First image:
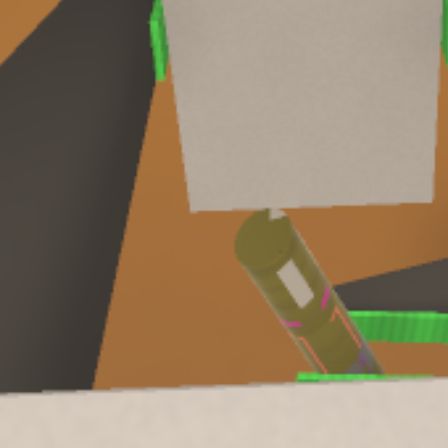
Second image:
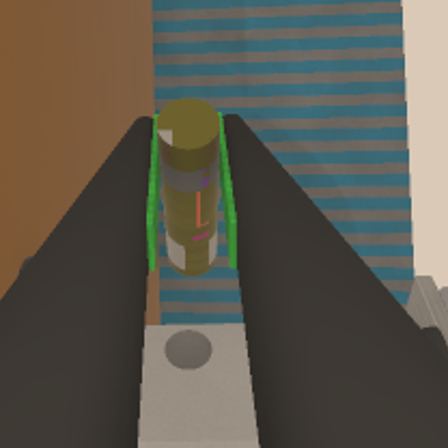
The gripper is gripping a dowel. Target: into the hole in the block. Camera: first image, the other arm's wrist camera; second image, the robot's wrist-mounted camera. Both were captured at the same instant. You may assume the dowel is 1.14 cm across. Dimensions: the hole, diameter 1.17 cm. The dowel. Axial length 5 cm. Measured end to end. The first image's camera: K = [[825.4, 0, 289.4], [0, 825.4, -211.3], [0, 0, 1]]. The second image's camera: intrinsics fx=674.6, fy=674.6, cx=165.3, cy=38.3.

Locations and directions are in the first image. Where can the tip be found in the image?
(262, 236)
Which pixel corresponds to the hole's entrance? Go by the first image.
(259, 108)
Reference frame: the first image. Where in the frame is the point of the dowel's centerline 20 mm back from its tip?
(304, 300)
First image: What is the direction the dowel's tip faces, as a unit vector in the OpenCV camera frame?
[-0.39, -0.83, -0.40]
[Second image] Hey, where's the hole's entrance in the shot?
(188, 349)
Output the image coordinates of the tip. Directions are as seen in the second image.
(192, 253)
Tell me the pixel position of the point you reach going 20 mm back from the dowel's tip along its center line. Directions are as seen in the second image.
(190, 208)
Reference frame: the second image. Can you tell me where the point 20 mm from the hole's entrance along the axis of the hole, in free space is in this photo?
(186, 289)
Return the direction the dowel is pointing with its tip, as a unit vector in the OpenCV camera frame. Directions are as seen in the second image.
[0.04, 0.69, 0.72]
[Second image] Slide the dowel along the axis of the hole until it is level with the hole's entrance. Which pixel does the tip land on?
(194, 345)
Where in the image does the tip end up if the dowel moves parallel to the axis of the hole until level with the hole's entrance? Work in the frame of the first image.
(252, 116)
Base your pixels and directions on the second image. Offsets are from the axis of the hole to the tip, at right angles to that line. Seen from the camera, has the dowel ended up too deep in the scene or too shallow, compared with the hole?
Too deep
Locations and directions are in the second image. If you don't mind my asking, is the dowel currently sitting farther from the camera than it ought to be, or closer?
farther
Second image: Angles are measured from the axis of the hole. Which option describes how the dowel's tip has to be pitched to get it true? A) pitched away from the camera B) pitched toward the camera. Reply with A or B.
B
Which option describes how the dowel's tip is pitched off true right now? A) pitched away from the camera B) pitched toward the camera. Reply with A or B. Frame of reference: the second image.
A
